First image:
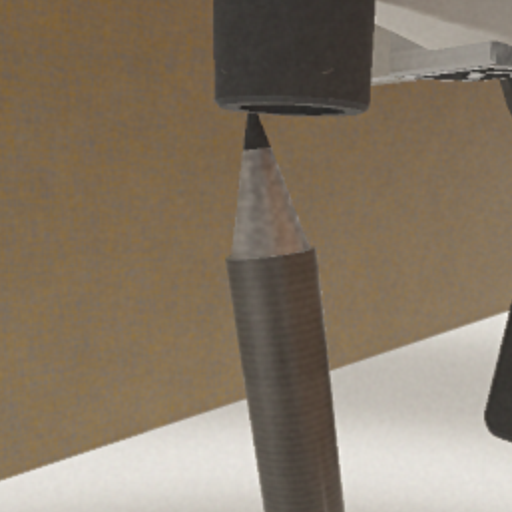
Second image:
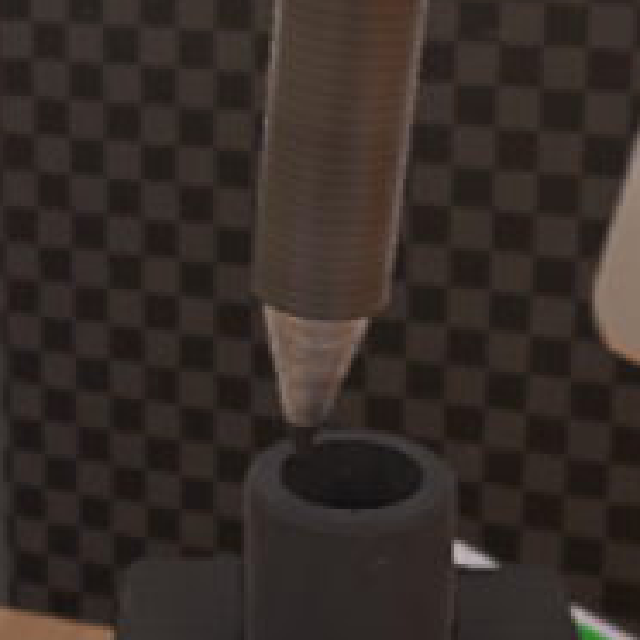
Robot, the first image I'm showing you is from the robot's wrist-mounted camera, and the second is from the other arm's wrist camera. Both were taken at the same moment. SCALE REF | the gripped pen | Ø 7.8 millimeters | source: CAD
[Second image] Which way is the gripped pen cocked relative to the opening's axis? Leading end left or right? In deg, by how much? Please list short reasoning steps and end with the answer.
Leading end at (300, 455)
20 mm back along its center line: (336, 135)
If it were straight, that would be at (304, 121)
The difference has a component of 32.9 px right
At about 18.2 px/mm, that's 32.9 / 18.2 = 1.8 mm
Its back end leans asin(1.8 / 20) = 5° that way, so its leading end points left
Answer: left, 5°

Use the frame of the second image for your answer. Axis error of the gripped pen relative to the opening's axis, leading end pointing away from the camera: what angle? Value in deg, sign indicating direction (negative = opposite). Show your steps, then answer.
If it were straight, the gripped pen would be seen about 63° from end-on
It's seen about 57° from end-on
Its back end leans 63 - 57 = 6° toward the camera, so its leading end points away from the camera
Answer: +6

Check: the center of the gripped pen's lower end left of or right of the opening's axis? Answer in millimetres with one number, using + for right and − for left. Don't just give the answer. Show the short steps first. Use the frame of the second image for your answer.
Leading end at (300, 455), opening at (351, 473)
Gap along the axis ≈ 0.2 mm
Pushed straight in, it lands at (300, 458)
Its miss has a component of 50.9 px left
Scale that way ≈ 17.22 px/mm
Offset = 50.9 / 17.22 = 3.0 mm
Answer: -3.0

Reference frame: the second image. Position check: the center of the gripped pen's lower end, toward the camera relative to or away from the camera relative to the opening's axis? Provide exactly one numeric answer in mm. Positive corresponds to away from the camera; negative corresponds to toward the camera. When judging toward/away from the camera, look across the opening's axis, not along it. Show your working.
The second image: leading end at (300, 455), opening at (351, 473)
The first image: leading end at (252, 112), opening at (292, 110)
Let g be the gap along the axis, d the offset away from the second image's camera, and s the offset to the right in the second image
s ≈ -3.0 mm
In the second image it looks 0.9 mm out along the axis: 0.89 g + 0.46 d + 0.01 s = 0.9
In the first image it looks -3.1 mm across the axis (right is positive): -0.78 d + 0.62 s = -3.1
Solving: g = 0.2 mm, d = 1.6 mm
Answer: +1.6
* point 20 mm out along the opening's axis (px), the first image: (285, 361)
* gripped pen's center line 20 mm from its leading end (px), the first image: (284, 357)
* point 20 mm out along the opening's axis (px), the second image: (357, 132)
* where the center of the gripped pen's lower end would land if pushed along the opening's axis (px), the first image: (252, 110)
